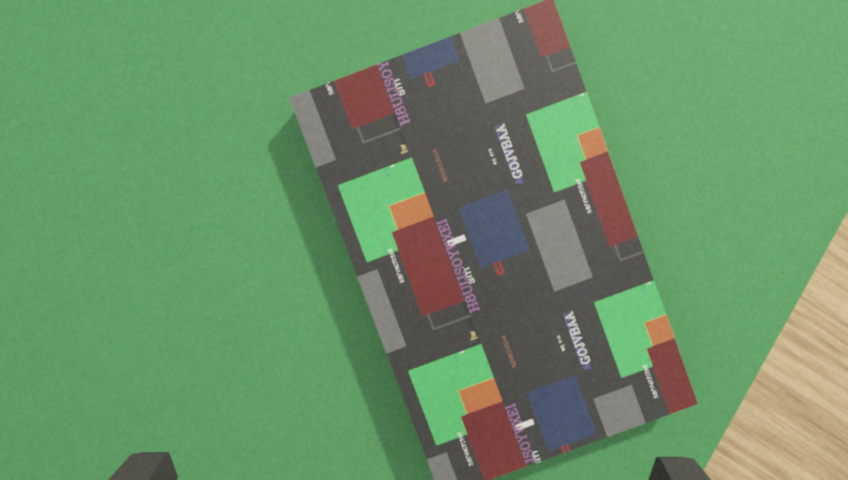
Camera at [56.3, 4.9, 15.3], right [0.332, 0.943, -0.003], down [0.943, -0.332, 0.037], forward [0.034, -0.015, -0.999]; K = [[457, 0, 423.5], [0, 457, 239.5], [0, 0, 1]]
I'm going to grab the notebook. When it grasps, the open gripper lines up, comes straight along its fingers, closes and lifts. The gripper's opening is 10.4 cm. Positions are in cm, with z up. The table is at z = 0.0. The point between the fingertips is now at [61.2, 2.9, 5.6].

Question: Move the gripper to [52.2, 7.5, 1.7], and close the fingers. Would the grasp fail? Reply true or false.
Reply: true

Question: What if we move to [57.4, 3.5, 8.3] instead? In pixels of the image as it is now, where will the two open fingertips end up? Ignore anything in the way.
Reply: [30, 317] and [697, 323]

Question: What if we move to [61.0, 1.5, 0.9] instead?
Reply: [211, 397] and [537, 399]
